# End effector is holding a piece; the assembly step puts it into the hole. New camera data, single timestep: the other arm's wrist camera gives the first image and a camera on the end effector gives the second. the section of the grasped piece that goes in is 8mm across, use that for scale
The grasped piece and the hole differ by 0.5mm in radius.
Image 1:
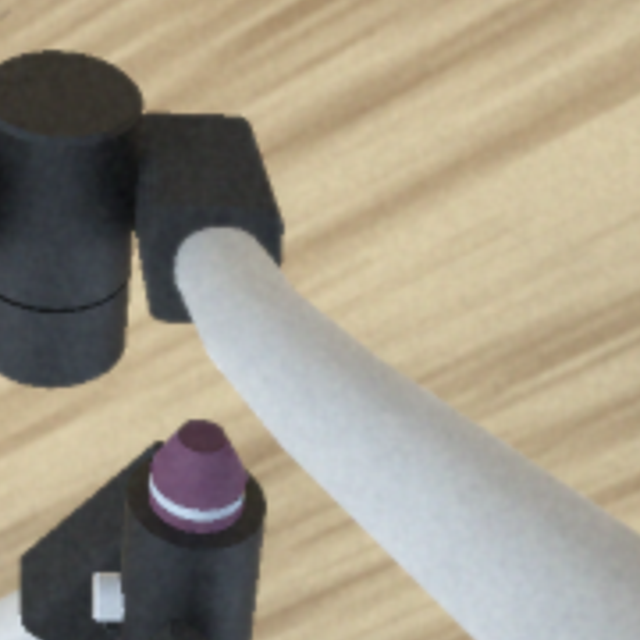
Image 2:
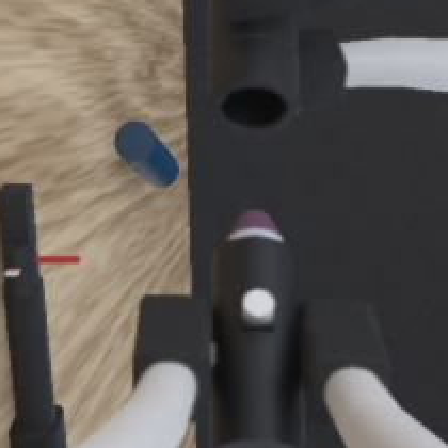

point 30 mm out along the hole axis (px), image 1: (31, 608)
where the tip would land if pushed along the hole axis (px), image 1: (210, 349)
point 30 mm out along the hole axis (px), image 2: (255, 298)
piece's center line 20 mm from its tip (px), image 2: (255, 344)
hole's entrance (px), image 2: (253, 109)
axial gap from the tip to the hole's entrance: 9.1 mm
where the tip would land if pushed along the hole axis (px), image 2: (253, 166)
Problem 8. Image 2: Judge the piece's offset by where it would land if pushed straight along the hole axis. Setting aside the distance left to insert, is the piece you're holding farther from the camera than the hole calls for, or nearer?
Farther
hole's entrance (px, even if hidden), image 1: (46, 338)
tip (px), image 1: (202, 436)
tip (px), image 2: (254, 218)
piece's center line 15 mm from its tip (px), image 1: (189, 570)
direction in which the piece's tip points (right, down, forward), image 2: [0.04, -0.76, 0.65]
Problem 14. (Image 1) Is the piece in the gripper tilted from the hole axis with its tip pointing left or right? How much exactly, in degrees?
0°
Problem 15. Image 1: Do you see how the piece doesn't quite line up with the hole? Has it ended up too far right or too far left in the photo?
It's ended up too far right.
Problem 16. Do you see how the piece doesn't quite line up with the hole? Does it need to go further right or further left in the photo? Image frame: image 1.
It needs to go further left.
